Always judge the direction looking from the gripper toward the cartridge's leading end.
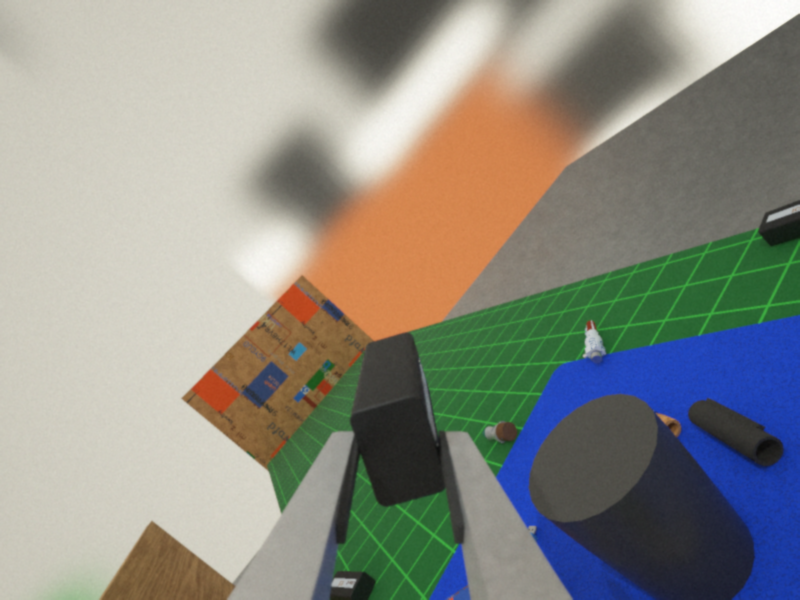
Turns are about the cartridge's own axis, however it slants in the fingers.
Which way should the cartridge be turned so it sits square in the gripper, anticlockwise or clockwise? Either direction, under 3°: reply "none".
Clockwise
